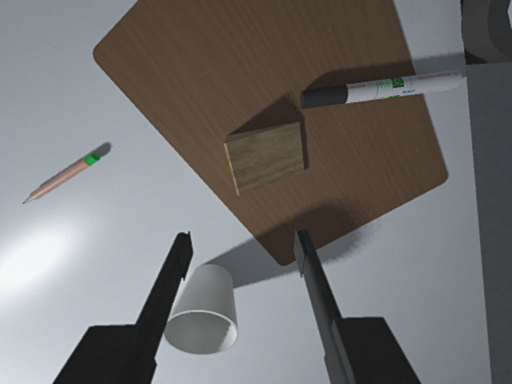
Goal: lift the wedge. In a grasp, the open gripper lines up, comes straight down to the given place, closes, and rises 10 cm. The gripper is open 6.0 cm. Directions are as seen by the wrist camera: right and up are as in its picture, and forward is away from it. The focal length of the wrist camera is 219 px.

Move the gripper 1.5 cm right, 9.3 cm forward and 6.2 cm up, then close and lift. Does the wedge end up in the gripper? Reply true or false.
false

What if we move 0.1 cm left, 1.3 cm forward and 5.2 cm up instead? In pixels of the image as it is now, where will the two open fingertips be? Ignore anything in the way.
(195, 156) and (288, 154)

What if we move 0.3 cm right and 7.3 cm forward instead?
(218, 223) and (283, 222)
